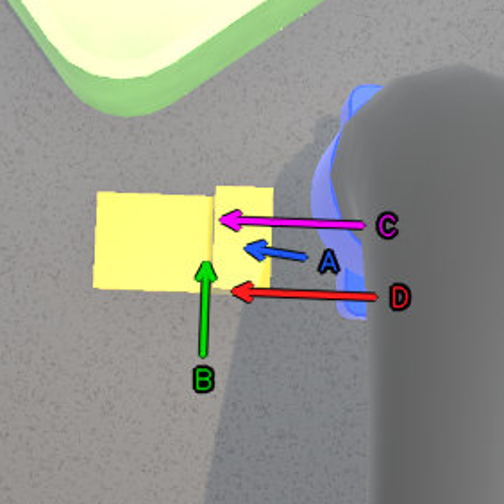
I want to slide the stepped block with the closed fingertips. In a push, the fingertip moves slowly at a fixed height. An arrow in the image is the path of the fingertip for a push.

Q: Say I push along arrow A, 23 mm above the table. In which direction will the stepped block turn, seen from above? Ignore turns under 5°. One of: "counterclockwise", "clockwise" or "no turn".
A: no turn
